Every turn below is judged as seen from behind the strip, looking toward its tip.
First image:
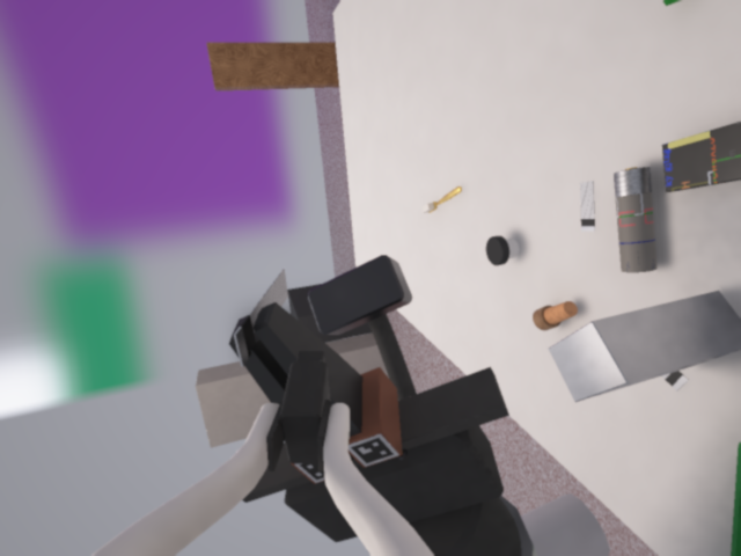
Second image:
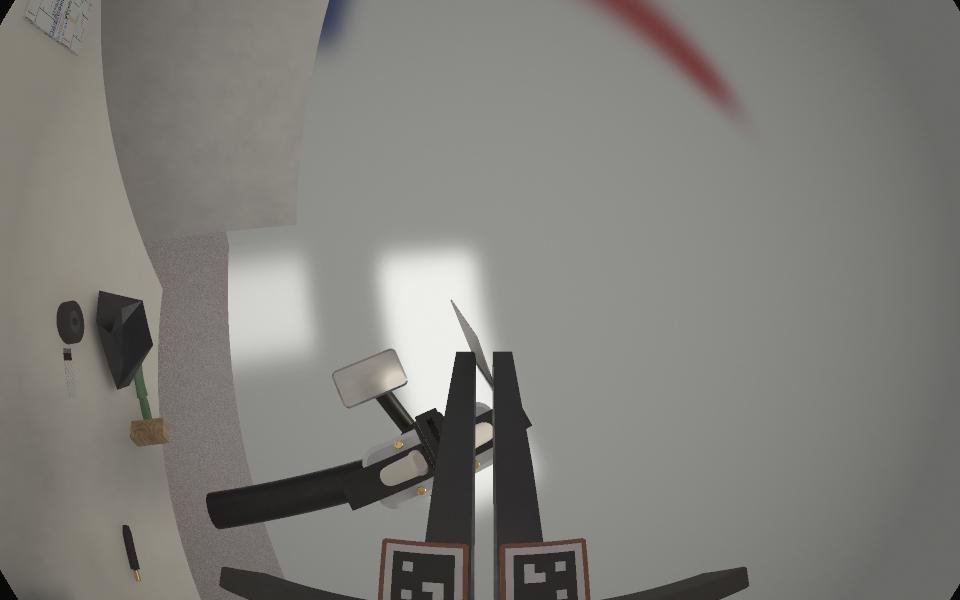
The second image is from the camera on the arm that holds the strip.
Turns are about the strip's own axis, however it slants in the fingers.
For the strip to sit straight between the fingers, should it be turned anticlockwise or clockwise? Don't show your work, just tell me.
Clockwise

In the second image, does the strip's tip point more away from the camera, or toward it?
Away
